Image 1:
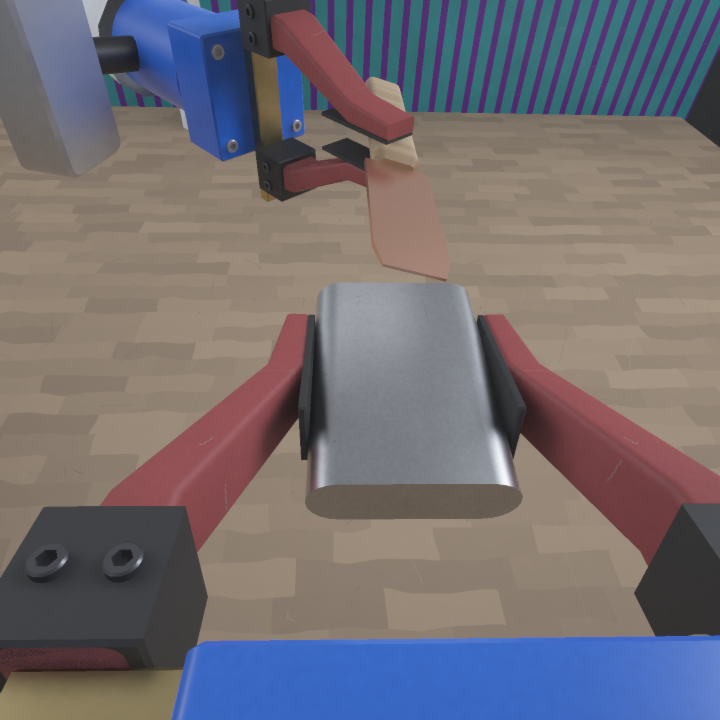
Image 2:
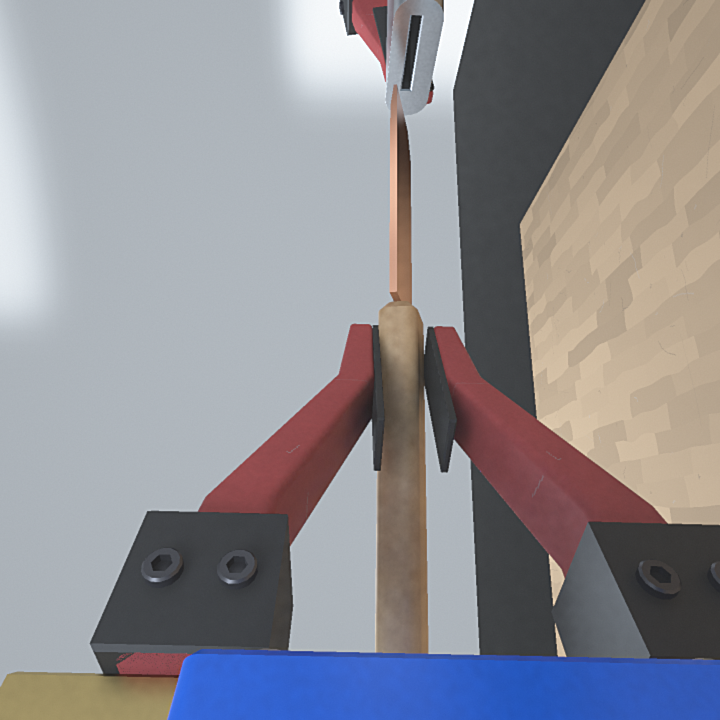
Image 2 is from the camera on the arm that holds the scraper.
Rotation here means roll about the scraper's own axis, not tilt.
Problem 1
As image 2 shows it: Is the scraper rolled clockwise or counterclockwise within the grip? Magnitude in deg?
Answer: Counterclockwise, 16 deg

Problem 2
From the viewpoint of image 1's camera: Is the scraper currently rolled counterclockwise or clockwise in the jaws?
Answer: Clockwise

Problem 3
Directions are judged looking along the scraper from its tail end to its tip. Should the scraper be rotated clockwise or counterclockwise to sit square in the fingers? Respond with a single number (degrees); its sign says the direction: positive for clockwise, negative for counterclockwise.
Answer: 16

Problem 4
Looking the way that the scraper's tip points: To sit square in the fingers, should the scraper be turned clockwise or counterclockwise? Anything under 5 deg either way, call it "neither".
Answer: Clockwise
